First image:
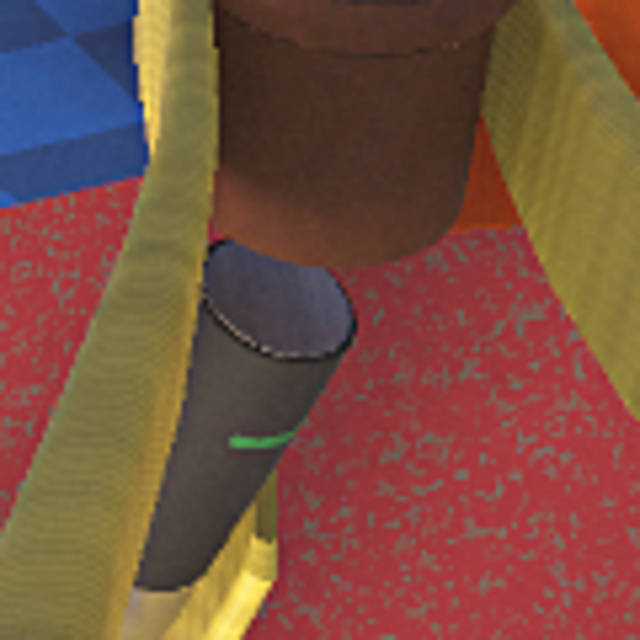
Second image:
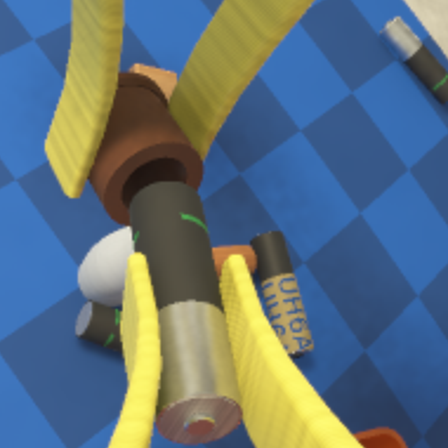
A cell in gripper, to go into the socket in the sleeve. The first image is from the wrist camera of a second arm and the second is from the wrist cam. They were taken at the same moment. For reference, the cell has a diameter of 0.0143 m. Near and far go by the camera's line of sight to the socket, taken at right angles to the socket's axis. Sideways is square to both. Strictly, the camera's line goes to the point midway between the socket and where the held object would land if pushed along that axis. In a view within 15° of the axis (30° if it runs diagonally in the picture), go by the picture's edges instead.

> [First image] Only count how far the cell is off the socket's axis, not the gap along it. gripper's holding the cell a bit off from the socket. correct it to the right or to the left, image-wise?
to the right
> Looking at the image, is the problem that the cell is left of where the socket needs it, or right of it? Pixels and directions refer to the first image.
It's left of it.
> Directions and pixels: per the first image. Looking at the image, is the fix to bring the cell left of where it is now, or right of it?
The fix is to bring it right.
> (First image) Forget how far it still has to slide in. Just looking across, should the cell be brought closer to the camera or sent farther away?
farther away
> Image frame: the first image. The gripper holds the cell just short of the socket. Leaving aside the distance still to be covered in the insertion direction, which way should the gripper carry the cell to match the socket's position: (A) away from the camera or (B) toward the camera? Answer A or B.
A
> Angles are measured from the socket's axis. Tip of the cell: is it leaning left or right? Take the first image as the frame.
Right.
